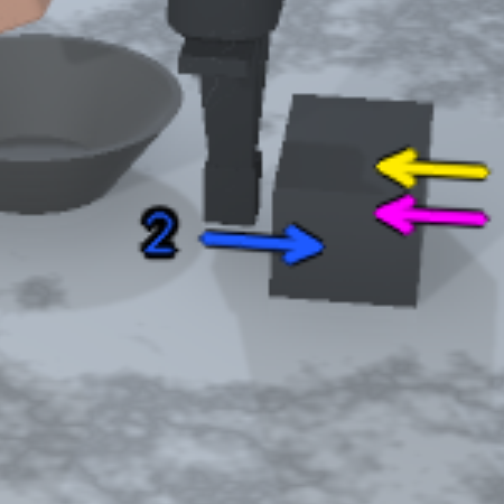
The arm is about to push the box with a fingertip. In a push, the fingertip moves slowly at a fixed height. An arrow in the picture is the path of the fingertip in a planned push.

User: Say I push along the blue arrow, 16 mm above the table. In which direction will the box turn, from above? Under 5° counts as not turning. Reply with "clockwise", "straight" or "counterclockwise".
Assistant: counterclockwise
